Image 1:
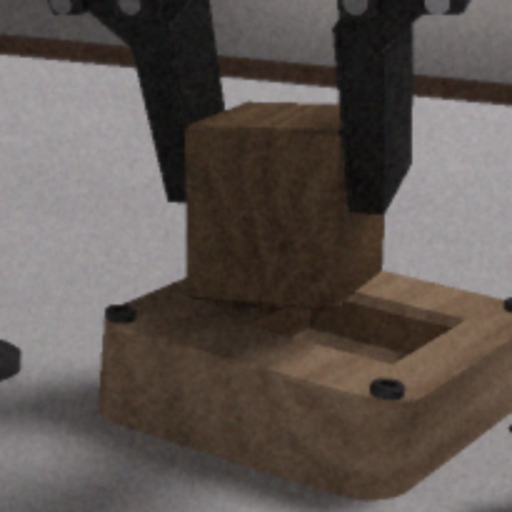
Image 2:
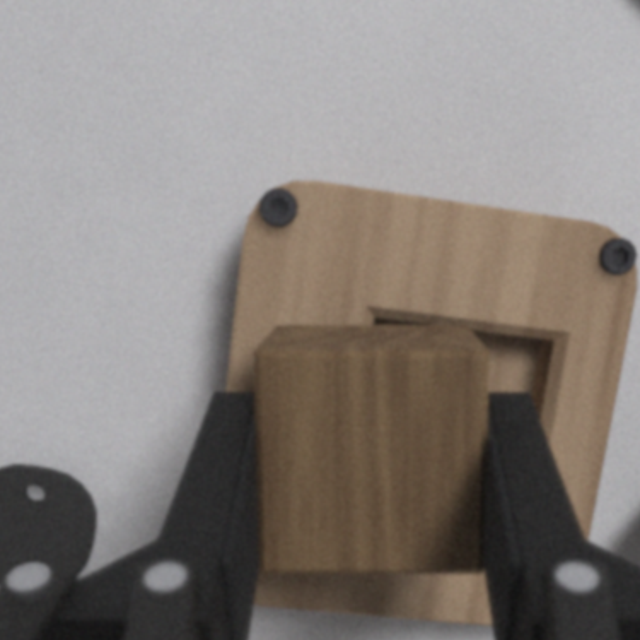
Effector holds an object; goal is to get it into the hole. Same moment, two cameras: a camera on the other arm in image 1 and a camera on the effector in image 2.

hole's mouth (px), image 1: [349, 319]
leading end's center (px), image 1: [286, 286]
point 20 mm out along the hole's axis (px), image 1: [363, 227]
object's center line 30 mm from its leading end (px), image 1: [289, 145]
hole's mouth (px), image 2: [453, 421]
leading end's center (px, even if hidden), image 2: [371, 416]
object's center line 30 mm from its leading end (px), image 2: [371, 456]
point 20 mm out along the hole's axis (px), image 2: [477, 447]
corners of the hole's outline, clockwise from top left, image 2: [375, 318], [558, 341], [526, 519], [349, 501]
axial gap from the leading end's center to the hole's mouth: 4 mm
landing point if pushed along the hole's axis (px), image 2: [369, 412]
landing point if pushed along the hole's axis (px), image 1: [284, 303]
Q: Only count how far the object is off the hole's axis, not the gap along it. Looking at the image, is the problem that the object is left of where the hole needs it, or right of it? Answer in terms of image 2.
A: It's left of it.
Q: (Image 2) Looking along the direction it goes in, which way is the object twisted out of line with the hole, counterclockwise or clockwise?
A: It's twisted 8° counterclockwise out of line.
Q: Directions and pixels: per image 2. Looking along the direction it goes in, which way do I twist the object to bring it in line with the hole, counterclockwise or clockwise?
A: Twist it 8° clockwise.
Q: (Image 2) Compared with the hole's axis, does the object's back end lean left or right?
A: left
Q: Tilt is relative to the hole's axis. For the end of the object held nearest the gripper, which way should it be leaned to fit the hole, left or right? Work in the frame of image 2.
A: right
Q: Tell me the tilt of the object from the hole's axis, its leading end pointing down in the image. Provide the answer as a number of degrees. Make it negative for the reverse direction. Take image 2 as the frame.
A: 0
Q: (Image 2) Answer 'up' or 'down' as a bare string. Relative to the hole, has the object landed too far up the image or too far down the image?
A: up
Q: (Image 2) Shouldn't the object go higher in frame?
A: No
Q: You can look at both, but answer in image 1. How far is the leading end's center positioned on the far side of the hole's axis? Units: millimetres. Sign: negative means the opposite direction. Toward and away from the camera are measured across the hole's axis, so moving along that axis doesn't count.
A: 7
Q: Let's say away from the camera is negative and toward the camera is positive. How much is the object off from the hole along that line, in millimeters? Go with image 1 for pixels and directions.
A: -7 mm
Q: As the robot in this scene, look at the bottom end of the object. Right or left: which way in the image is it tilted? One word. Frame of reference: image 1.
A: right
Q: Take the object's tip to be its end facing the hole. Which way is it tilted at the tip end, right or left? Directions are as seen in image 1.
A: right
